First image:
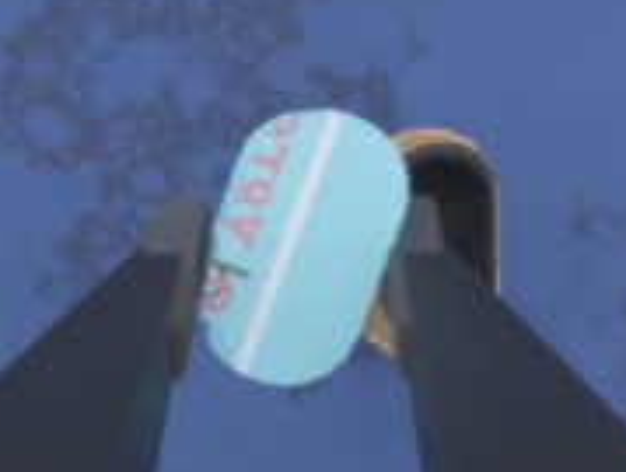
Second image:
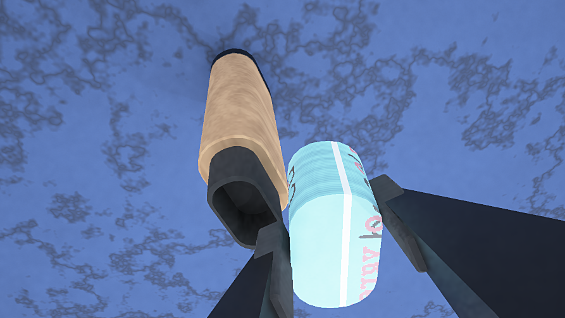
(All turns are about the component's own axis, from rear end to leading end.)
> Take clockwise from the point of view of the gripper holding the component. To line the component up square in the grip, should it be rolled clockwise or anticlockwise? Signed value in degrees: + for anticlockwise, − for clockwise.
21

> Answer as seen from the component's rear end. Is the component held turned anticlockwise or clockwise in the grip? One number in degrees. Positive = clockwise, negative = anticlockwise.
21
